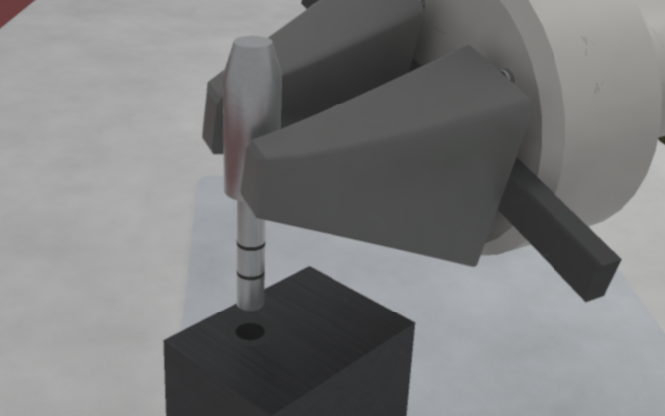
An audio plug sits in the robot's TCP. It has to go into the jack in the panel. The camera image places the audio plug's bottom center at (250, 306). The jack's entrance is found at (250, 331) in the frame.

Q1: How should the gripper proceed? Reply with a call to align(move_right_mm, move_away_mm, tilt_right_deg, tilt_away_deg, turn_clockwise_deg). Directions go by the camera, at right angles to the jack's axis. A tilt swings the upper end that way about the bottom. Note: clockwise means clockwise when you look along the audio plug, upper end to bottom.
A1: align(0.0, -0.1, 0, 0, 0)
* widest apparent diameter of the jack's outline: 29 px
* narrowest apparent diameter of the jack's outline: 17 px
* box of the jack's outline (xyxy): [235, 323, 264, 340]
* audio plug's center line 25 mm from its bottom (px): (251, 209)
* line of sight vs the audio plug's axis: 56°
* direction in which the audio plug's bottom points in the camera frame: [-0.03, 0.92, 0.39]
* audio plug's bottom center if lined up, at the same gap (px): (250, 306)
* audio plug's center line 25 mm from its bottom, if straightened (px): (251, 209)
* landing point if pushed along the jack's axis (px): (250, 331)
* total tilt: 0°
